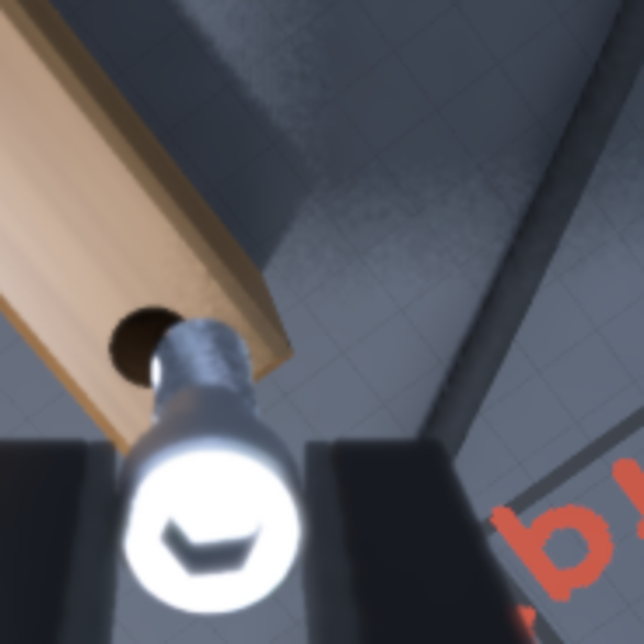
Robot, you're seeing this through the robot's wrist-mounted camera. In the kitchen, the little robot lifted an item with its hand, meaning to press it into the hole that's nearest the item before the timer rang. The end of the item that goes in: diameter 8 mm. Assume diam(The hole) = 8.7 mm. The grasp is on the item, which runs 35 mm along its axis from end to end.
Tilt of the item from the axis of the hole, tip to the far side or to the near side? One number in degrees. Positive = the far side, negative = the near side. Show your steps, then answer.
Tip at [202, 362]
30 mm back along its center line: [209, 504]
If it were straight, that would be at [244, 517]
The difference has a component of 20.1 px to the near side
At about 13.64 px/mm, that's 20.1 / 13.64 = 1.5 mm
Its tail end leans asin(1.5 / 30) = 3° that way, so its tip points to the far side
Final answer: 3
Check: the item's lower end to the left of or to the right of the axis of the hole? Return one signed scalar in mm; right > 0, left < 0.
4.0
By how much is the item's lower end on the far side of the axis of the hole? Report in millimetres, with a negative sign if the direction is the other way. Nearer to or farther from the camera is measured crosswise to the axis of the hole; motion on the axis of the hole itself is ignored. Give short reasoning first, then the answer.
Tip at [202, 362], hole at [152, 347]
Gap along the axis ≈ 33.8 mm
Pushed straight in, it lands at [170, 243]
Its miss has a component of 97.5 px to the near side
Scale that way ≈ 9.62 px/mm
Offset = 97.5 / 9.62 = 10.1 mm
Final answer: -10.1
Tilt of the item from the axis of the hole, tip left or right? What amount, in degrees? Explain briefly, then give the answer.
Tip at [202, 362]
30 mm back along its center line: [209, 504]
If it were straight, that would be at [244, 517]
The difference has a component of 30.7 px left
At about 15.06 px/mm, that's 30.7 / 15.06 = 2.0 mm
Its tail end leans asin(2.0 / 30) = 4° that way, so its tip points right
Final answer: right, 4°
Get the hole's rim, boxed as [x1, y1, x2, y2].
[109, 306, 195, 388]
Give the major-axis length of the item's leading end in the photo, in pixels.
94 px
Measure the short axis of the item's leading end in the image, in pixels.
89 px
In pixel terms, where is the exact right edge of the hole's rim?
[194, 337]
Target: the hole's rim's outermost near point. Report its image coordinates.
[143, 307]
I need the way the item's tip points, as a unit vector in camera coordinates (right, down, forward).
[-0.02, -0.33, 0.94]
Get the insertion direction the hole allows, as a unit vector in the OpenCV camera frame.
[-0.10, -0.36, 0.93]
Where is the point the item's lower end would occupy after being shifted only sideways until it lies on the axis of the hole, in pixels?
[180, 484]
